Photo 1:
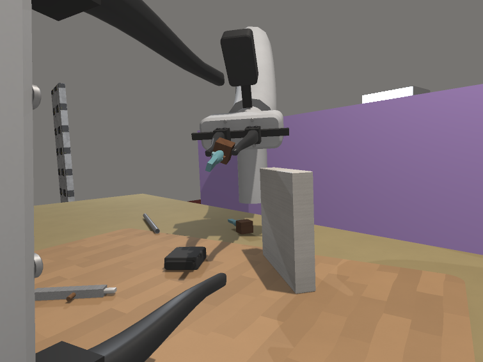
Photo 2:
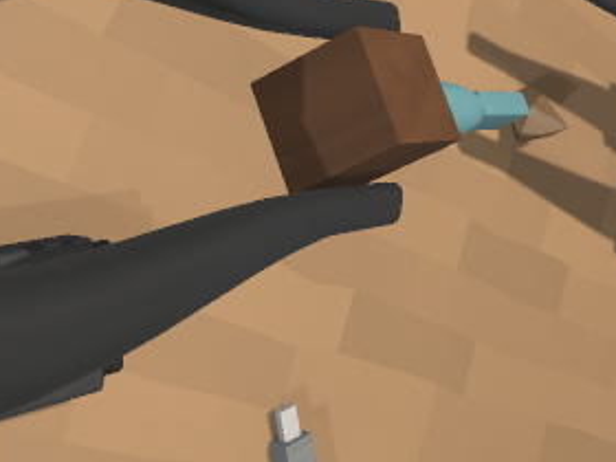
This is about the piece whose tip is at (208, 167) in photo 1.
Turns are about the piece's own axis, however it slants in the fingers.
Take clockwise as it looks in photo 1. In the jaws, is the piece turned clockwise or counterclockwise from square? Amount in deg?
23° clockwise
